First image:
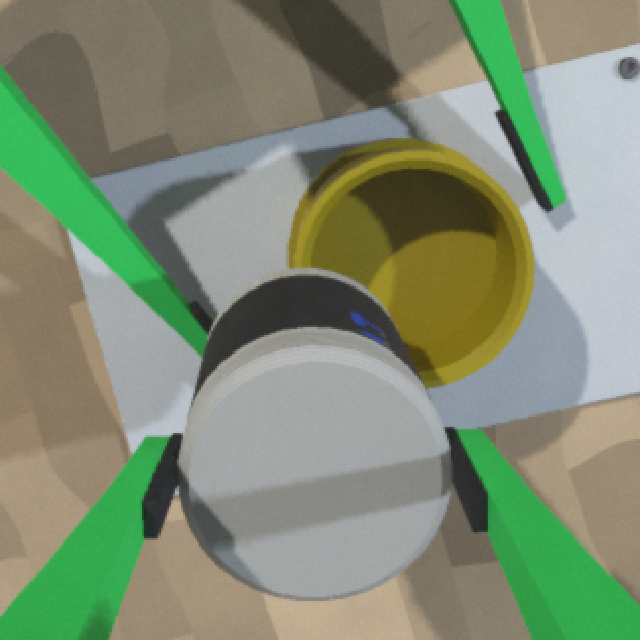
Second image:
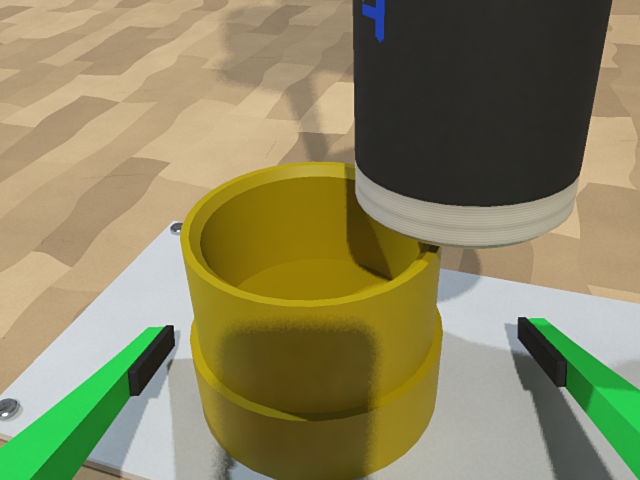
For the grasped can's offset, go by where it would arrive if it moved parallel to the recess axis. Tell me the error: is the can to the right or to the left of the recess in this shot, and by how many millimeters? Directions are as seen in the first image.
To the left, 25 millimeters
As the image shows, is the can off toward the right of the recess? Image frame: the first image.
No
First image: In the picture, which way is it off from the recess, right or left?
left
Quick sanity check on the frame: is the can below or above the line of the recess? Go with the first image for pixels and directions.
Below
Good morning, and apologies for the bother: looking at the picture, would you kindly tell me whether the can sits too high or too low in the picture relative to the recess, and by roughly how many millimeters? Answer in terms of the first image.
Too low, by 20 mm
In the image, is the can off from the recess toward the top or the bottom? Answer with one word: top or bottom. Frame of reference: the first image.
bottom
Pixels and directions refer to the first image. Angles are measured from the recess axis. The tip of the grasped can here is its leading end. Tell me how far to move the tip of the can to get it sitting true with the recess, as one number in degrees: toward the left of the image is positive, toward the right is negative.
-2°
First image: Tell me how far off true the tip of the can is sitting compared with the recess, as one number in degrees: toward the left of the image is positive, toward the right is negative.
2°
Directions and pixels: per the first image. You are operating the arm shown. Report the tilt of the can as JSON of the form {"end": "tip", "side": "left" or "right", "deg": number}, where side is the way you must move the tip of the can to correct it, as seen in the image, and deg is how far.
{"end": "tip", "side": "right", "deg": 2}
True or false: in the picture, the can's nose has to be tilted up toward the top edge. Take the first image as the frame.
False
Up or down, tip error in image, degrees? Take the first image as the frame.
Up 3°
